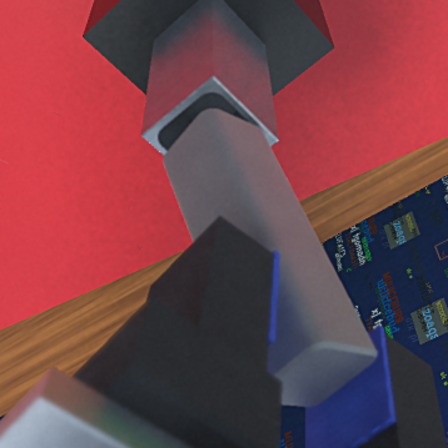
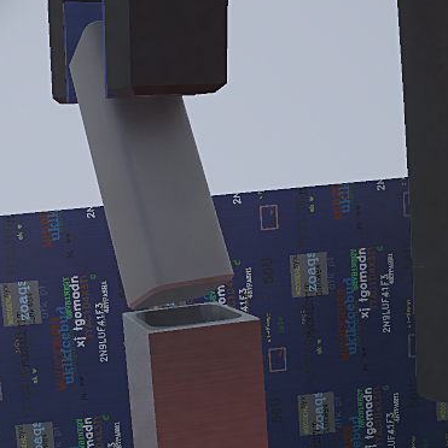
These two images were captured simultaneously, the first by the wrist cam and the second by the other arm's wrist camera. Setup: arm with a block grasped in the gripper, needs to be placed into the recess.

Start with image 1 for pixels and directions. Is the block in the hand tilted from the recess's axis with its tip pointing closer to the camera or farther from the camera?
closer
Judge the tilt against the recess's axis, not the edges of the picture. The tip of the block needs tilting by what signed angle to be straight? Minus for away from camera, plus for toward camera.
-13°
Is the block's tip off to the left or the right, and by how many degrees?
The left, 17°
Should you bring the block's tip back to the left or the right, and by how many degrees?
The right, 17°
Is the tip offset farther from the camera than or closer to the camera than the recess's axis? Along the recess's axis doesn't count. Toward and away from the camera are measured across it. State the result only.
closer
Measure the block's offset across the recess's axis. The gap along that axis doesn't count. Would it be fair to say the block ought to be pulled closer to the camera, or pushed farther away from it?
pushed
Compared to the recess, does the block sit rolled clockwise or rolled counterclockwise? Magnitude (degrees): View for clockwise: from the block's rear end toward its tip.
counterclockwise, 10°
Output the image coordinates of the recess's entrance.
(210, 139)
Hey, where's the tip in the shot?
(212, 145)
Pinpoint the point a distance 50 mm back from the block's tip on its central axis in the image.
(284, 306)
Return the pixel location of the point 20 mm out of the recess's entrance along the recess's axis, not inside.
(210, 183)
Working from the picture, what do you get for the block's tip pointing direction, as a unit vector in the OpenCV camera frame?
[-0.32, -0.73, 0.60]
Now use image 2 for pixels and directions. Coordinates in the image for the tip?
(180, 294)
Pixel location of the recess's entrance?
(186, 314)
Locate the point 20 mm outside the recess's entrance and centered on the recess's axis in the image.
(179, 230)
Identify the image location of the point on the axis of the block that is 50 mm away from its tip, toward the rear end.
(129, 104)
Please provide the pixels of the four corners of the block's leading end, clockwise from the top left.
(129, 310), (158, 290), (235, 277), (198, 298)
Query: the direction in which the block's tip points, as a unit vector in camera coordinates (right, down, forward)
[0.22, 0.95, -0.23]
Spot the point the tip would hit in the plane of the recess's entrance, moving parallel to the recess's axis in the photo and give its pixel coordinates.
(181, 315)
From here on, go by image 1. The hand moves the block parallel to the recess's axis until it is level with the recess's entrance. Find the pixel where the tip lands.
(212, 134)
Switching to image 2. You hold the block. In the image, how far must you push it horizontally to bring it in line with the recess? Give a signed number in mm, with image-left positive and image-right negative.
-1.0 mm
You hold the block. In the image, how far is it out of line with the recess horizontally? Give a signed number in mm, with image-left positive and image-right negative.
+1.0 mm
